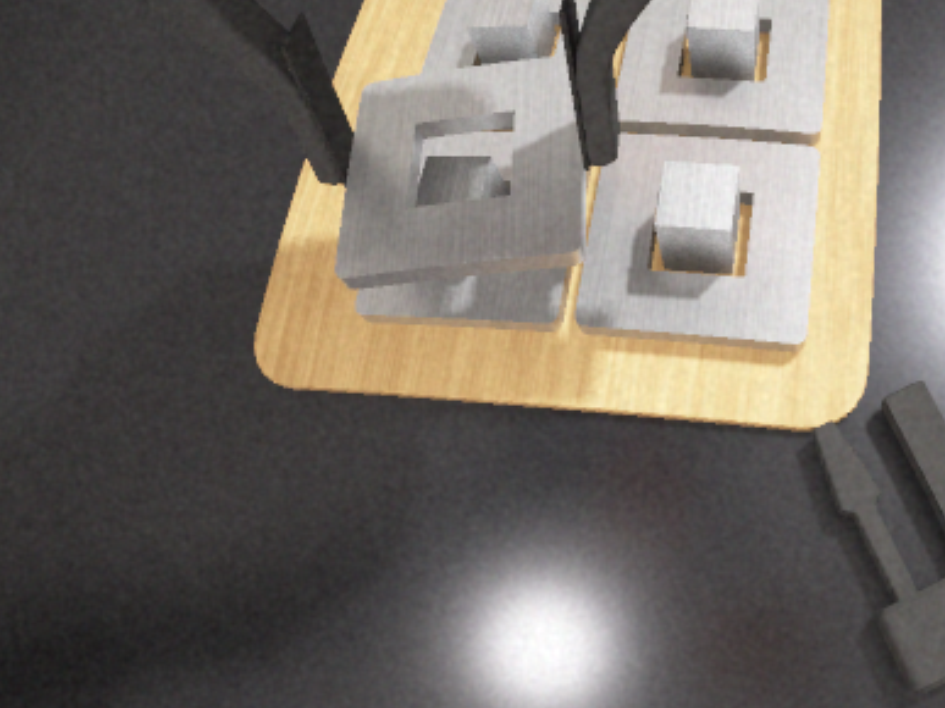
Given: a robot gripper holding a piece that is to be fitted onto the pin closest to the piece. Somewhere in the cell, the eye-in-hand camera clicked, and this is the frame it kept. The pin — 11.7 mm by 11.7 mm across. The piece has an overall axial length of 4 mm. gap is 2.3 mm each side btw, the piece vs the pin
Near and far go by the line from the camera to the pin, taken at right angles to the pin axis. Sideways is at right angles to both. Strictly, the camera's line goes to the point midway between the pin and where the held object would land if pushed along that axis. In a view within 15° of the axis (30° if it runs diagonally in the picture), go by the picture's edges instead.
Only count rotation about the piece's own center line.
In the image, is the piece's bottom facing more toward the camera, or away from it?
Away
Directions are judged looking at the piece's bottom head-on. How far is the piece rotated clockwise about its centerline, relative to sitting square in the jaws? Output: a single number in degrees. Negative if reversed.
4
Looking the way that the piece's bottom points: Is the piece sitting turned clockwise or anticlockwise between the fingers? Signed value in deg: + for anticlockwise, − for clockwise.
4
